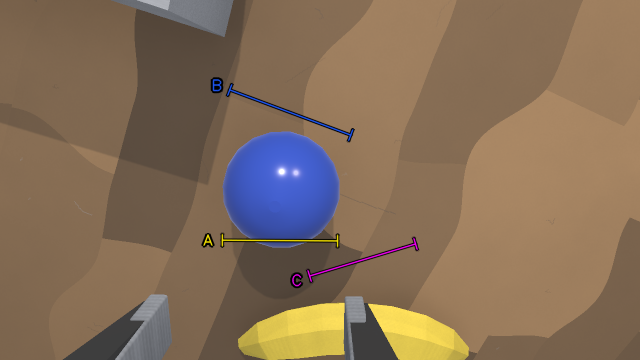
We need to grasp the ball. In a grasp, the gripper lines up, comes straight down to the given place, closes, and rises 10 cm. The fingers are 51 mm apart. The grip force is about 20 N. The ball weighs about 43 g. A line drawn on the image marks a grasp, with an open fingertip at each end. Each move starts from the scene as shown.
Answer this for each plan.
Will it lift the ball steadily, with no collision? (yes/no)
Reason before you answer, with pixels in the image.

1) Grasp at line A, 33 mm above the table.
Open fingertips: [222, 240] and [337, 240]
Way in: clear.
The fingers overlap it by 13 mm from their tips.
They meet a corner or a slope.
That's too steep for friction to hold.
Answer: no

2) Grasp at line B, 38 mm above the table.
Open fingertips: [229, 89] and [350, 135]
Way in: clear.
Between the pads: nothing. They close 5 mm to the side of it.
Answer: no
